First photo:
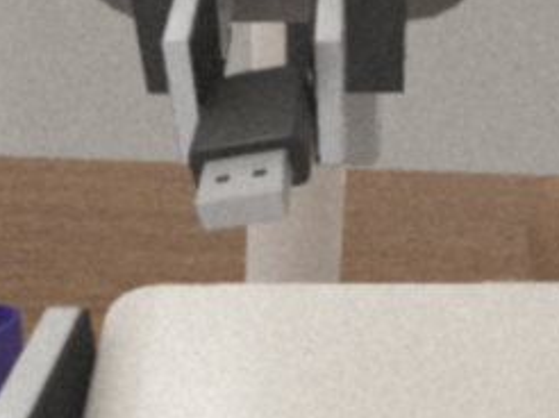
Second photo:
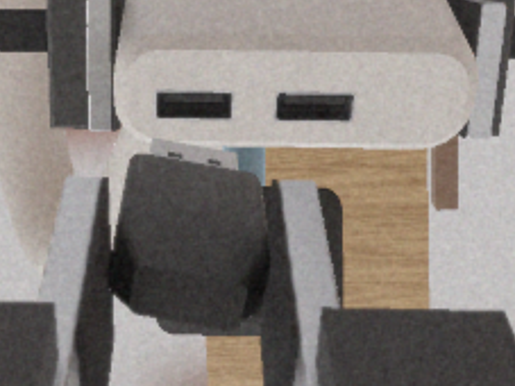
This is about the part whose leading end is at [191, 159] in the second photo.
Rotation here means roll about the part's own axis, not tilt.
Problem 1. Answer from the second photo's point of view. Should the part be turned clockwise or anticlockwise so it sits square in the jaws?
Anticlockwise
